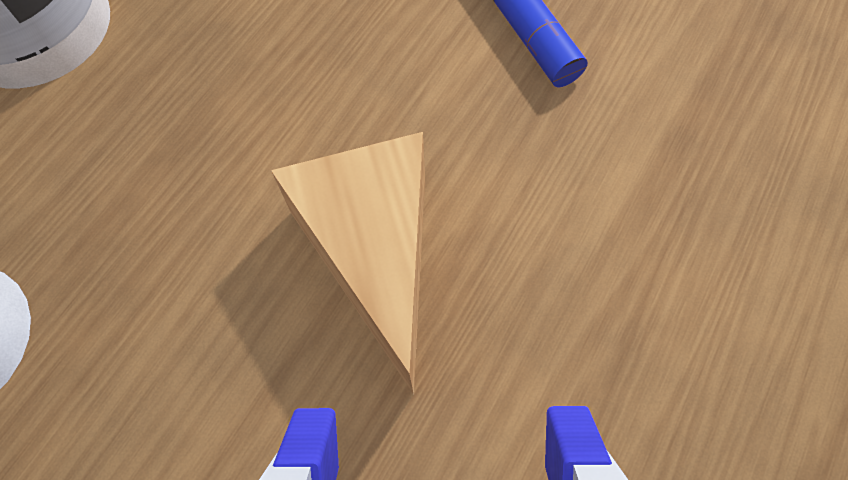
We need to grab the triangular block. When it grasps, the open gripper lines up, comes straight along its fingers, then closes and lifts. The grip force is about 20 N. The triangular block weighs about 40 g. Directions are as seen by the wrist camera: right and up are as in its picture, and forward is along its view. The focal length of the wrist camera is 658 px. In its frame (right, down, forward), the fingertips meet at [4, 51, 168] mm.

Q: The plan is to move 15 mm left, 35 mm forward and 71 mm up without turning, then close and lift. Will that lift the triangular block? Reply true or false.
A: false

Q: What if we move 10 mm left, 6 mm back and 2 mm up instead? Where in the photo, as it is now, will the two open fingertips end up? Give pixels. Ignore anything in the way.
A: [293, 439] and [509, 437]

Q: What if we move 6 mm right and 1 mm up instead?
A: [360, 435] and [568, 433]
